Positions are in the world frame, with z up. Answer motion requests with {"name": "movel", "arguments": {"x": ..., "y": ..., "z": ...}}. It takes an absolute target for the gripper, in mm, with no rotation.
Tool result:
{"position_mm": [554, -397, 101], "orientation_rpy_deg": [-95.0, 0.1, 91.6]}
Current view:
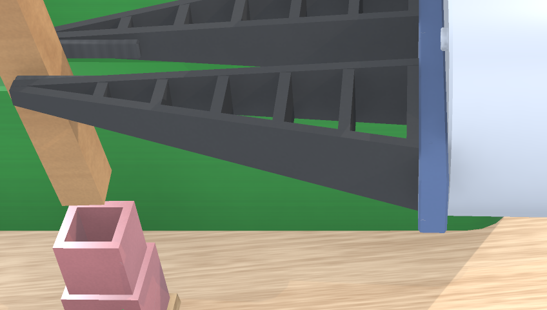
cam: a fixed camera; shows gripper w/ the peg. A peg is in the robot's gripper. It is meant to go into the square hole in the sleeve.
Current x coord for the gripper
554
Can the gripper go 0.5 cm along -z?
{"name": "movel", "arguments": {"x": 554, "y": -397, "z": 96}}
